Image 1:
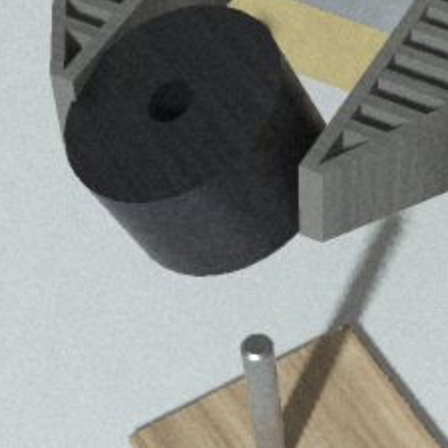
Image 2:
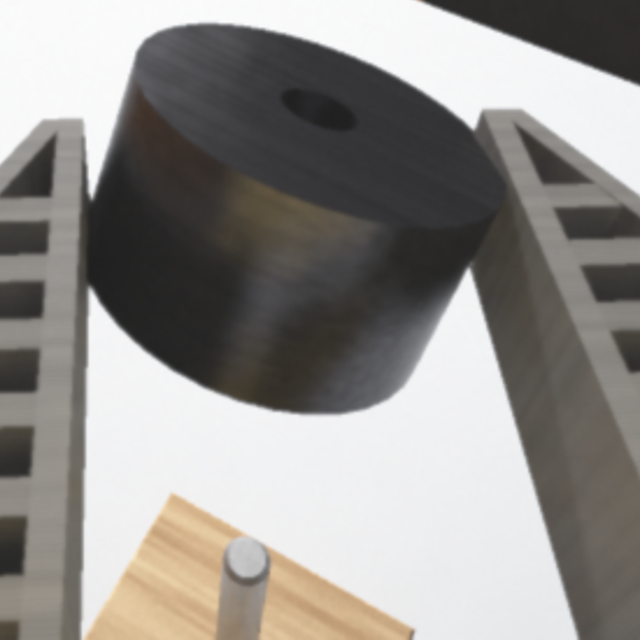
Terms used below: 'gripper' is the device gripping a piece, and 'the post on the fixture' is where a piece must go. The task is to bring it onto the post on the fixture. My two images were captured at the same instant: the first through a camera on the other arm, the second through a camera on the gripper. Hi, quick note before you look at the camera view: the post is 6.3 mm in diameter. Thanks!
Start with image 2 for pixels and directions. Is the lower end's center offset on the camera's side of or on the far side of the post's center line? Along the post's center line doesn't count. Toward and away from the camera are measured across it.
Far side

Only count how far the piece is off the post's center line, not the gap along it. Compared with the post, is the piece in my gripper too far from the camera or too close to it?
It's too far from the camera.

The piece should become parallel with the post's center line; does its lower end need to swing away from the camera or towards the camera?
Away

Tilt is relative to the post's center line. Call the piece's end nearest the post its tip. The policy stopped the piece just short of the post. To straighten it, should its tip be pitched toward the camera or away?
Its tip should be pitched away from the camera.

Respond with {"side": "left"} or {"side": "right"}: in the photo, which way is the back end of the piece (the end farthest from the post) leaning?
{"side": "right"}

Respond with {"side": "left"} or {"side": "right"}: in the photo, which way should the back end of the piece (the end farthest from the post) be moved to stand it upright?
{"side": "left"}
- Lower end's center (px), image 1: [230, 181]
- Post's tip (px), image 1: [256, 344]
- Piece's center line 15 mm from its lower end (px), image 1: [186, 121]
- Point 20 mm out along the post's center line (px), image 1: [247, 279]
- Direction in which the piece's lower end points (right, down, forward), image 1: [0.31, 0.40, 0.87]
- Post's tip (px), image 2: [247, 558]
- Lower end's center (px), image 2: [250, 280]
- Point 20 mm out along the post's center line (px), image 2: [256, 478]
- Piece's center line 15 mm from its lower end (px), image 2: [301, 153]
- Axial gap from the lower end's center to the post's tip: 50.8 mm
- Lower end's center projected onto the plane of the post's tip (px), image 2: [227, 528]
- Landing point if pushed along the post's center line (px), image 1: [257, 364]
